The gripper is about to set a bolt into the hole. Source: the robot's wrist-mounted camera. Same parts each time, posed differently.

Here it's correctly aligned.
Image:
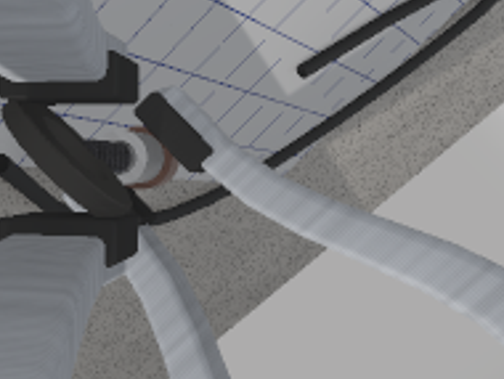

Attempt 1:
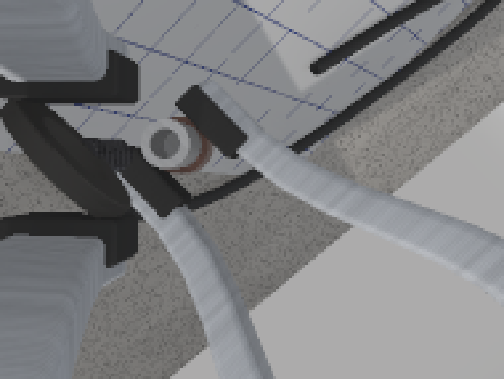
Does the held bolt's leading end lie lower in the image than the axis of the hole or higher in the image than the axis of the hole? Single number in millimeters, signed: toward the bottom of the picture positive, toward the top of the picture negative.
3
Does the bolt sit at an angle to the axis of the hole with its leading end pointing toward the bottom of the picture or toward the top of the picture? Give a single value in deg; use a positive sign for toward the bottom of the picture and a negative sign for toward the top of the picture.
-1
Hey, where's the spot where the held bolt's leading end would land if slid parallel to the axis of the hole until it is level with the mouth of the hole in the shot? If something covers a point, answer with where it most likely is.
[143, 155]

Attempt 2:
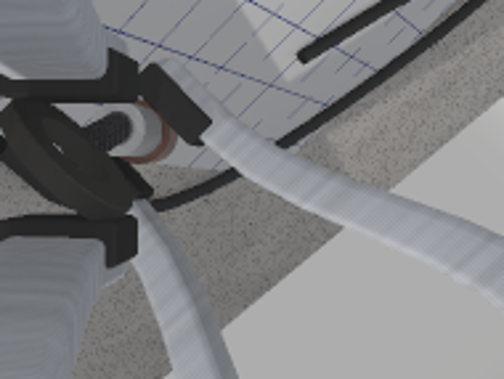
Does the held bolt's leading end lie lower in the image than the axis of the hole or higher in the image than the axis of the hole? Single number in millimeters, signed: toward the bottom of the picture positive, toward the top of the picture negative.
0
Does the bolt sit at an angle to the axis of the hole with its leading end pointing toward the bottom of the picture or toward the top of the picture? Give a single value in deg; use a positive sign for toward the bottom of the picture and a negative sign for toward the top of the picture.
-9
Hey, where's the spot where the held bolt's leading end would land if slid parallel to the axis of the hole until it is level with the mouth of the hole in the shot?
[117, 127]

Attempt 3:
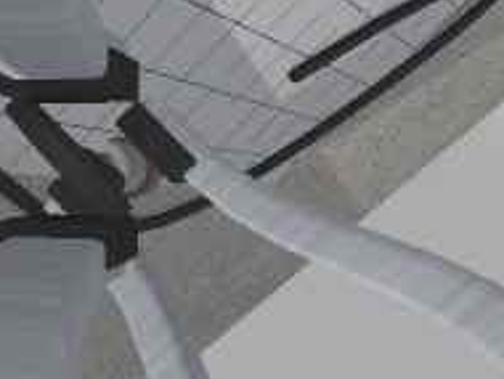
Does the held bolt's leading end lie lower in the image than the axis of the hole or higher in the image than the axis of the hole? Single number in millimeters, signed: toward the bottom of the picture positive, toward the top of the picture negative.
3
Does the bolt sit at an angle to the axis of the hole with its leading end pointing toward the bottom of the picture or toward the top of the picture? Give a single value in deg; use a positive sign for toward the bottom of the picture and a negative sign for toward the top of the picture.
8
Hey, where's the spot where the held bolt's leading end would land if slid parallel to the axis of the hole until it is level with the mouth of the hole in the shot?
[111, 183]

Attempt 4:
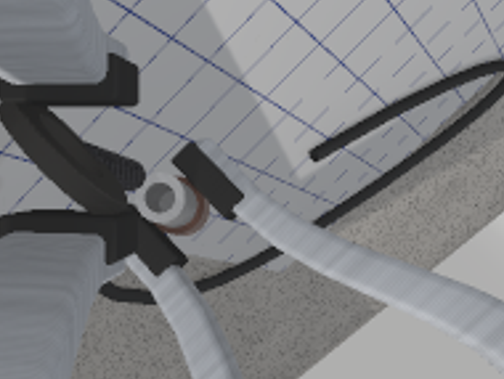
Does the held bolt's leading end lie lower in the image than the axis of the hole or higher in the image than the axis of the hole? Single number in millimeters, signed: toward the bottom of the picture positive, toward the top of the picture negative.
-2
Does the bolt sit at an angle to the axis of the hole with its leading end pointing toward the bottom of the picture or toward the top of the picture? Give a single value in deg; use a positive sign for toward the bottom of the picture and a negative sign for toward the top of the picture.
0
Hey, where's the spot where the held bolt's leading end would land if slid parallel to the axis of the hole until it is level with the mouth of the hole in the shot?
[152, 187]

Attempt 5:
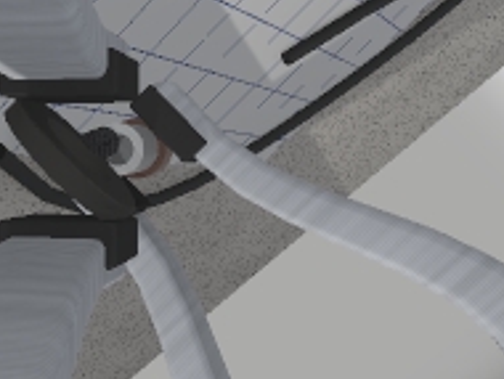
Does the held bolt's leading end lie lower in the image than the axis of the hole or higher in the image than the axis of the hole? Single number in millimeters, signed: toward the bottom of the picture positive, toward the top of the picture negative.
-2
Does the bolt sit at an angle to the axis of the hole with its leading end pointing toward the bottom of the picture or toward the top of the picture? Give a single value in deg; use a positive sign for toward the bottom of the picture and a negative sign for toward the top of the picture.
-4
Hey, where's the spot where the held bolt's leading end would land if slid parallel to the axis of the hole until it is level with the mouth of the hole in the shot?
[116, 141]

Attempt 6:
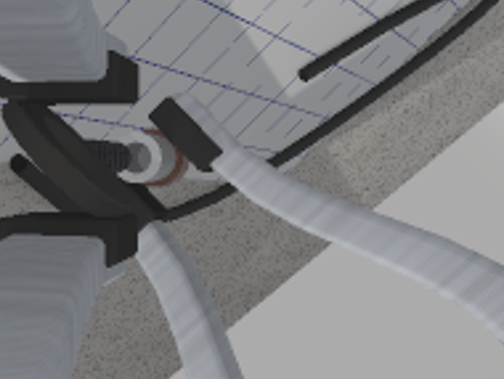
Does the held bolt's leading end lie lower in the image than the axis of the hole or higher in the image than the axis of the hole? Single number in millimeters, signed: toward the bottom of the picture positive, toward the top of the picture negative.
0
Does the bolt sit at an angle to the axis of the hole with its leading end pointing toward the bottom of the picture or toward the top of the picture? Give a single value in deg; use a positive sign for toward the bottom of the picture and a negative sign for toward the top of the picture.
0
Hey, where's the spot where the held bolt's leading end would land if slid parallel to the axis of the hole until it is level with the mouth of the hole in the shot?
[136, 157]

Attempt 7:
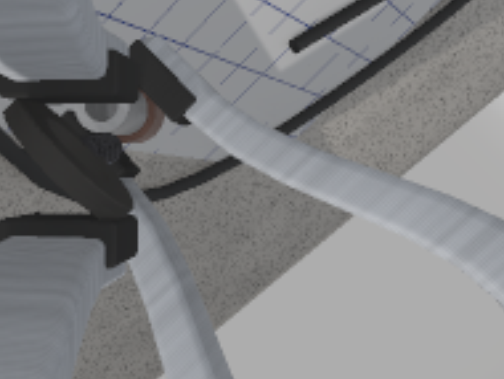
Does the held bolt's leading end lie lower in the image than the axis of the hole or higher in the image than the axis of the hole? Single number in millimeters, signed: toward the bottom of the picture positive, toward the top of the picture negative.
8
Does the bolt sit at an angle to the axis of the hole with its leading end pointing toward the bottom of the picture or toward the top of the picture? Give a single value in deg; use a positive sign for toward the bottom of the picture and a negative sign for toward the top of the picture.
-3
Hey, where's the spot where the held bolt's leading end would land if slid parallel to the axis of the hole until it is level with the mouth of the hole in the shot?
[108, 148]
